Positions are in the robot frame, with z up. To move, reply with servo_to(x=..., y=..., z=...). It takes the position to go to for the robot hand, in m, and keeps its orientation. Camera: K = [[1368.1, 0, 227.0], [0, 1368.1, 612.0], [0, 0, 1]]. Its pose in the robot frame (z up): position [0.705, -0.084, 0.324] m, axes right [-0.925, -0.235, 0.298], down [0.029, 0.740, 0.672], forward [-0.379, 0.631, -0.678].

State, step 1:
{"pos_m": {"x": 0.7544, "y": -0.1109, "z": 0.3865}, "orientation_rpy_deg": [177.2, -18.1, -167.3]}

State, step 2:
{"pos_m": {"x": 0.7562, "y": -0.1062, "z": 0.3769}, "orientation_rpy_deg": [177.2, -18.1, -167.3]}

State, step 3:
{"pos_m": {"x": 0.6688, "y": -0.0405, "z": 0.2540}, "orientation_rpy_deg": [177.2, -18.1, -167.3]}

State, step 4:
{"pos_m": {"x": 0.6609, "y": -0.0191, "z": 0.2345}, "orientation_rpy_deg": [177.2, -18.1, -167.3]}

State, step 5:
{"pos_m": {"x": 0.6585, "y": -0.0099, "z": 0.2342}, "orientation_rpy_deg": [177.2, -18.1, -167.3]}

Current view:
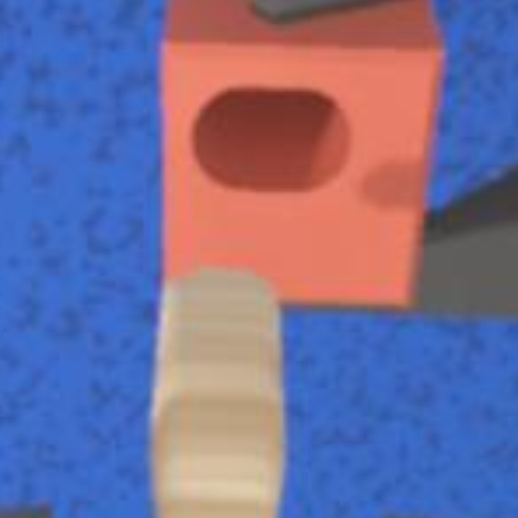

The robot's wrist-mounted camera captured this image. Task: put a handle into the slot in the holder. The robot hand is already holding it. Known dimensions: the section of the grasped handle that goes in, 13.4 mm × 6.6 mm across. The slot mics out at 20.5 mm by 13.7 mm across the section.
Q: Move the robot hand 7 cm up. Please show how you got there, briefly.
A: Now at {"x": 0.6585, "y": -0.0099, "z": 0.2342}
Move by {"x": 0.0000, "y": 0.0000, "z": 0.0700}
x: 0.6585 + 0.0000 = 0.6585
y: -0.0099 + 0.0000 = -0.0099
z: 0.2342 + 0.0700 = 0.3042
Final answer: servo_to(x=0.6585, y=-0.0099, z=0.3042)
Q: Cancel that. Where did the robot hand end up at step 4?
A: {"x": 0.6609, "y": -0.0191, "z": 0.2345}
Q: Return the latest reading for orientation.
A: [177.2, -18.1, -167.3]
